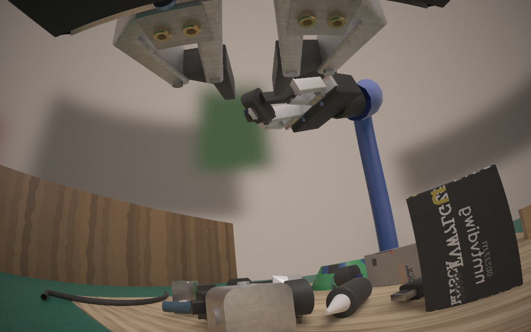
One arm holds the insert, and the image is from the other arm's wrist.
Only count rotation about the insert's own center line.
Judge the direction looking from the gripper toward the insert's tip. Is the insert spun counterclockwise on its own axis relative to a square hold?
yes
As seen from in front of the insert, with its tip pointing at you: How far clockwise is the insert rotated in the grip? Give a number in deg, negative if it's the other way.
+24
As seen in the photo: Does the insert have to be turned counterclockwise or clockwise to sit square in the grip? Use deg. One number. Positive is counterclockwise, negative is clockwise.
+24
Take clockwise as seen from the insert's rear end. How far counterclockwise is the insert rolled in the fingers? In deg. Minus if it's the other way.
+24
